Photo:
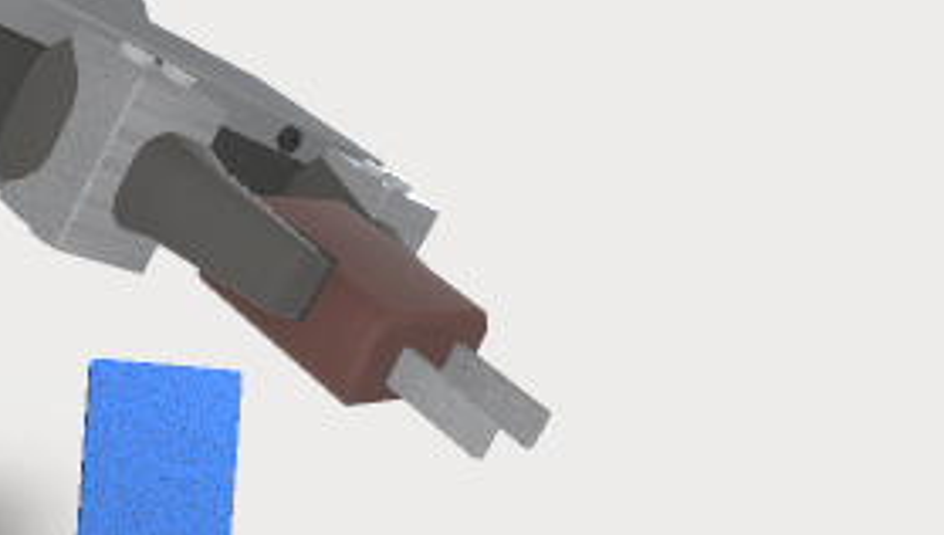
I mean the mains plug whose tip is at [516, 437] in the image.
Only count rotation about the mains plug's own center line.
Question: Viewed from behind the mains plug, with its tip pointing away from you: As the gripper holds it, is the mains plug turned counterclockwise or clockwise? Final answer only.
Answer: clockwise
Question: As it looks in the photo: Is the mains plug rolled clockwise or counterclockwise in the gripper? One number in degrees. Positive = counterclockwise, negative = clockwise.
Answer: +12
